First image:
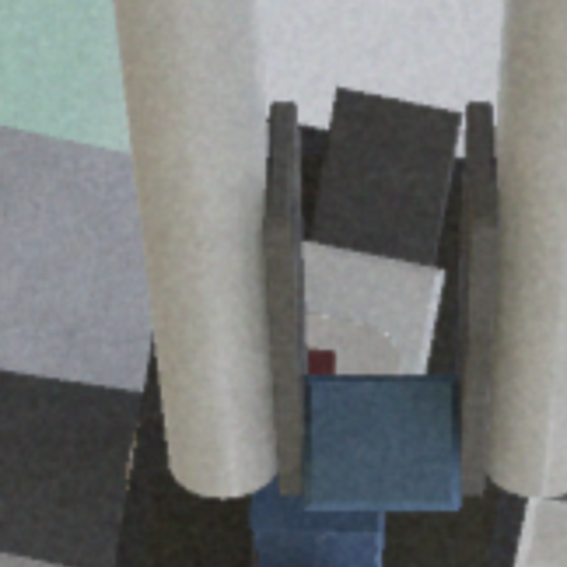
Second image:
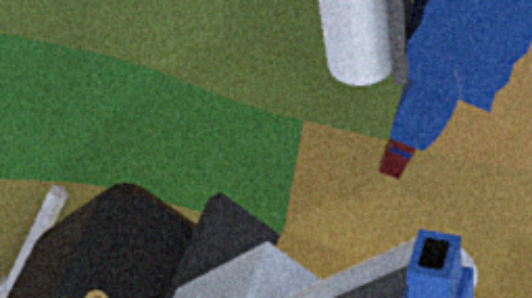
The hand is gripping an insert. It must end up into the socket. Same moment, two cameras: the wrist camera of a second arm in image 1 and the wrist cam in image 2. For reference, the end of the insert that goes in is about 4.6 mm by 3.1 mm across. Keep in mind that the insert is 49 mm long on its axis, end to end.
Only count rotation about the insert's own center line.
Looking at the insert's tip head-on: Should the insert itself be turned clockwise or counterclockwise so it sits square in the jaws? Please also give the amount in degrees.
10° clockwise
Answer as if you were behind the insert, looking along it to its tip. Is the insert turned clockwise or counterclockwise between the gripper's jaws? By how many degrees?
10° clockwise
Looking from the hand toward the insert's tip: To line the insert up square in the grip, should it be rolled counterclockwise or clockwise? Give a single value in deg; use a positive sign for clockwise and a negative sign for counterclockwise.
-10
